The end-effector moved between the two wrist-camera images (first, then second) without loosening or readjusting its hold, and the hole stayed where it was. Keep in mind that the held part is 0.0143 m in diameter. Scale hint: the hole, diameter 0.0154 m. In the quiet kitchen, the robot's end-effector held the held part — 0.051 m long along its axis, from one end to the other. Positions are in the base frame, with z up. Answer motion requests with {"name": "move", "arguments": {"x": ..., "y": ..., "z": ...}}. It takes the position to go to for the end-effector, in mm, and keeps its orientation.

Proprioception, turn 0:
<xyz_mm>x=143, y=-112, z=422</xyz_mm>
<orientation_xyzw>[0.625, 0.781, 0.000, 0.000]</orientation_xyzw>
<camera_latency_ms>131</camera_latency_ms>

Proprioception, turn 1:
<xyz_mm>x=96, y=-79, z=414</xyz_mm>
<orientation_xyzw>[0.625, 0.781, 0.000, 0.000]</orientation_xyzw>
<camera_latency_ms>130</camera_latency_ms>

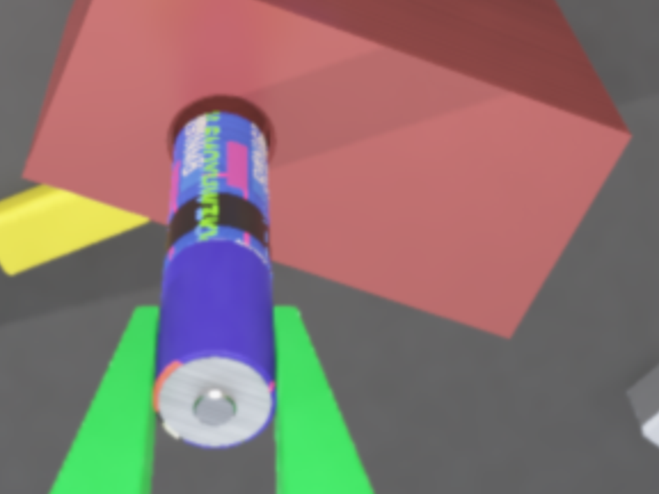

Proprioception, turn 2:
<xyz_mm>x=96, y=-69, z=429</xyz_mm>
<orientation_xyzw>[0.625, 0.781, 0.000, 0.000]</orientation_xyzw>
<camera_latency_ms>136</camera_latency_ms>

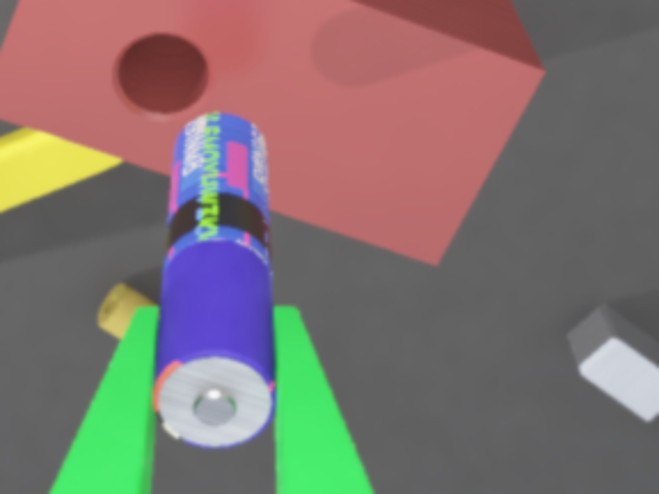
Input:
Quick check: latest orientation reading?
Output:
[0.625, 0.781, 0.000, 0.000]

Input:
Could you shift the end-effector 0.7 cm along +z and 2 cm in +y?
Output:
{"name": "move", "arguments": {"x": 96, "y": -49, "z": 436}}
